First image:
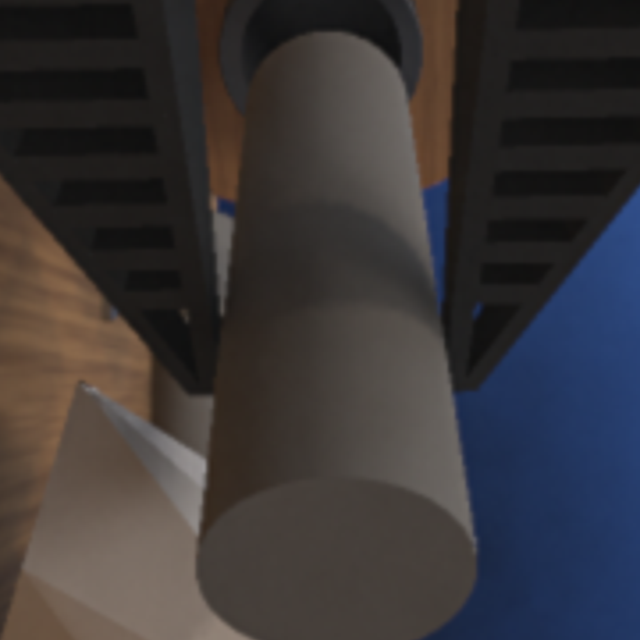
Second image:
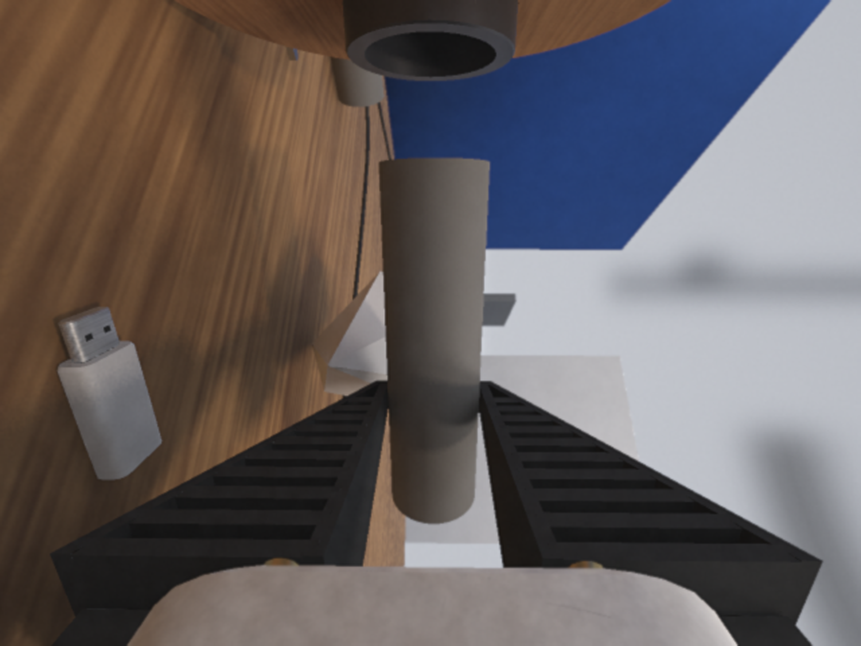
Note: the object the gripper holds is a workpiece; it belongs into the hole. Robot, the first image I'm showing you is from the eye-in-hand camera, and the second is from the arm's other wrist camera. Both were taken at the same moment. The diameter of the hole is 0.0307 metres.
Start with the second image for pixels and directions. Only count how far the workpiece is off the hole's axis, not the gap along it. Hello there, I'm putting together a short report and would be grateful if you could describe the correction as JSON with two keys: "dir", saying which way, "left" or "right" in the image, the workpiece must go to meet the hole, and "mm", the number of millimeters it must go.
{"dir": "left", "mm": 1}
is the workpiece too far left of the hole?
no
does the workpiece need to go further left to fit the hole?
yes
